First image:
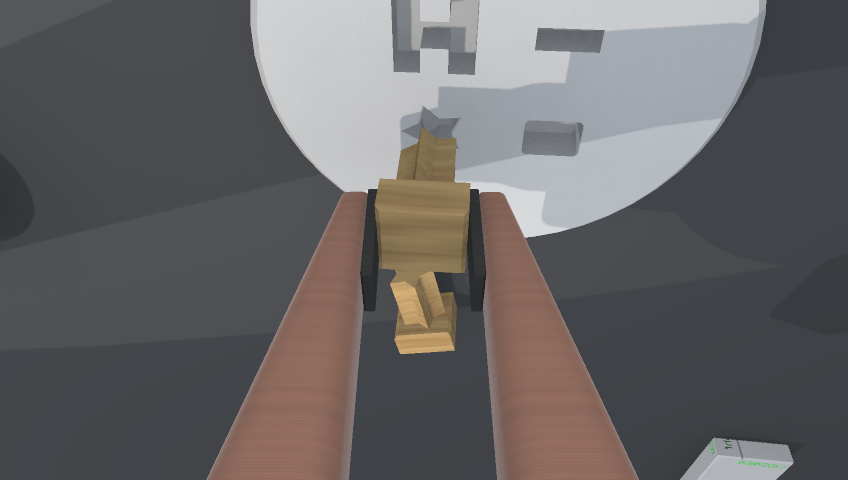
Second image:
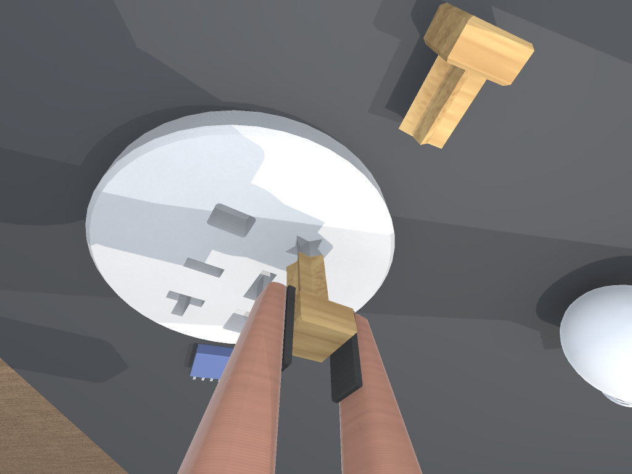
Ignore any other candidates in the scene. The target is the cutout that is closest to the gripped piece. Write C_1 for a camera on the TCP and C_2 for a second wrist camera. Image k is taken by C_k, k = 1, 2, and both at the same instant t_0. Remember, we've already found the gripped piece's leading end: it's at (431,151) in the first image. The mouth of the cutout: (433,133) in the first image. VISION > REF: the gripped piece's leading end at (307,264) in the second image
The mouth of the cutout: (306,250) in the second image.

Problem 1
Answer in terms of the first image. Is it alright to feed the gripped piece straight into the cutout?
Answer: Yes. It's lined up and straight, so push it straight in.
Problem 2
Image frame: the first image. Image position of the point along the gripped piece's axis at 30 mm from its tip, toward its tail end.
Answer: (422,237)
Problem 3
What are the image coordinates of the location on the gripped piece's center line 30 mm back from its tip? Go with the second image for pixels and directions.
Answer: (312,337)
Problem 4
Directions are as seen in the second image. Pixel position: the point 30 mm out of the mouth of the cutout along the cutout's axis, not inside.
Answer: (310,316)
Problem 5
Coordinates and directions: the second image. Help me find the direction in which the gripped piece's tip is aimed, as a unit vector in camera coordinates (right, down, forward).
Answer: [-0.07, -0.67, 0.74]
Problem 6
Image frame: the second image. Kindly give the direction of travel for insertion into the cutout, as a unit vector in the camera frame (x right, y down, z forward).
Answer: [-0.07, -0.67, 0.74]
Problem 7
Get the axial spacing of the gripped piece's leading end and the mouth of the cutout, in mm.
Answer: 7.5 mm
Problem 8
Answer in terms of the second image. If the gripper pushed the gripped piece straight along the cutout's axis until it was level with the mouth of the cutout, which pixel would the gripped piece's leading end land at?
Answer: (306,250)
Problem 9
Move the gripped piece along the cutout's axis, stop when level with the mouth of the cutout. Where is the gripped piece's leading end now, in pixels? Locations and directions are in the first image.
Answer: (433,133)
